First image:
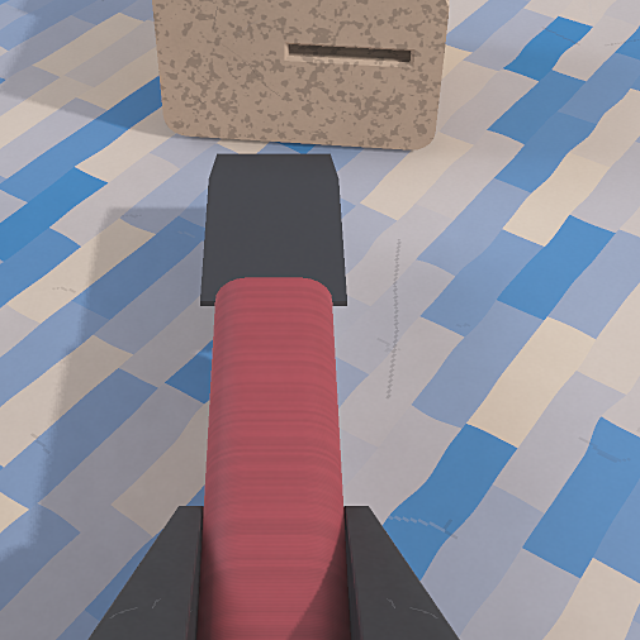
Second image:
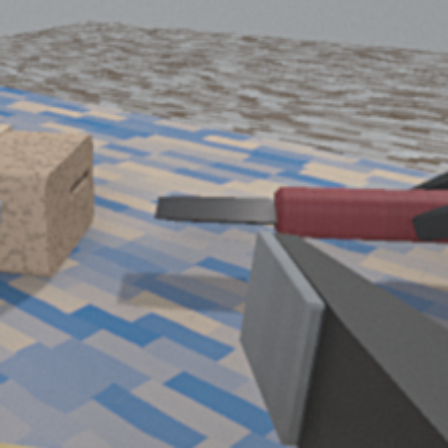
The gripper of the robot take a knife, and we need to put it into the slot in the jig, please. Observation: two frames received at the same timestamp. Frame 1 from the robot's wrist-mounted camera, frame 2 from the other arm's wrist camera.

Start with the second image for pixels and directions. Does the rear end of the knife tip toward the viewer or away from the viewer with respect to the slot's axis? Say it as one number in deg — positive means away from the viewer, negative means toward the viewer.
6

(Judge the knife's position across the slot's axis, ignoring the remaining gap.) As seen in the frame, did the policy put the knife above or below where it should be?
Below

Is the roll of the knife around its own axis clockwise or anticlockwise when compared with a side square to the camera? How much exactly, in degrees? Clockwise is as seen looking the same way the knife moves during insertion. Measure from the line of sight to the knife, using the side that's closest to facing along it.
20° anticlockwise

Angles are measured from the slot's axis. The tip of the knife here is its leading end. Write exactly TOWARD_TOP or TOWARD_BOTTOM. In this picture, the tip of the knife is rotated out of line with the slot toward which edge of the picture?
TOWARD_BOTTOM

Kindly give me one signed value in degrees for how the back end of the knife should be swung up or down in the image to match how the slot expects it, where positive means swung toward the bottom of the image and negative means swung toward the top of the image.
+2°

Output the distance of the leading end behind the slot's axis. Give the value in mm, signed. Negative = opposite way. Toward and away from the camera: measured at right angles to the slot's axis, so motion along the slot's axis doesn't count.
-9.7
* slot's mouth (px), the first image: (348, 55)
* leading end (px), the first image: (273, 154)
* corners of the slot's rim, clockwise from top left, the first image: (288, 46), (411, 52), (410, 64), (288, 57)
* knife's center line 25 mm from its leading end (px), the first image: (273, 244)
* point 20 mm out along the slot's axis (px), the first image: (341, 111)
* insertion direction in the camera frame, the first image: [0.12, -0.70, 0.71]
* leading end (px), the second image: (156, 207)
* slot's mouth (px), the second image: (79, 183)
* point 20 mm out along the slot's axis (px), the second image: (132, 186)
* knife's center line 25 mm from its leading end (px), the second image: (230, 209)
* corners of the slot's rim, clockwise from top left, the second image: (88, 169), (88, 176), (70, 197), (70, 190)
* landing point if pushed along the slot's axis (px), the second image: (71, 200)
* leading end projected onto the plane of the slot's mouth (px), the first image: (292, 64)

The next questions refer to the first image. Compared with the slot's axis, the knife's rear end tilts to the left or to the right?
right

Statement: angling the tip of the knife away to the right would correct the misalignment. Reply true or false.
true
